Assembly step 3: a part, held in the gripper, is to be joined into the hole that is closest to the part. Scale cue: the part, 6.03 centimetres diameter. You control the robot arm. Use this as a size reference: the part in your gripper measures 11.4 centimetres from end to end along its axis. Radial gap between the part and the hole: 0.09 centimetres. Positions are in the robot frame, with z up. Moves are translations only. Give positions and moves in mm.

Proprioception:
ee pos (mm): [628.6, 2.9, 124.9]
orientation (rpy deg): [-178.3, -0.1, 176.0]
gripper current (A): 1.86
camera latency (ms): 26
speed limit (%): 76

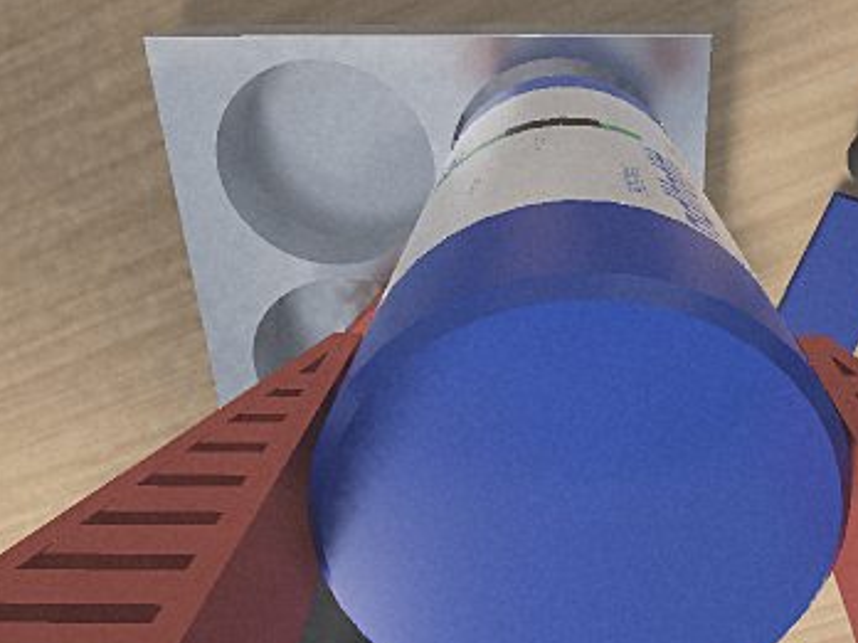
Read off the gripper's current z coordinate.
124.9
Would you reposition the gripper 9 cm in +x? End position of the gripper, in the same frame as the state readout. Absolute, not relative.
[718.6, 2.9, 124.9]
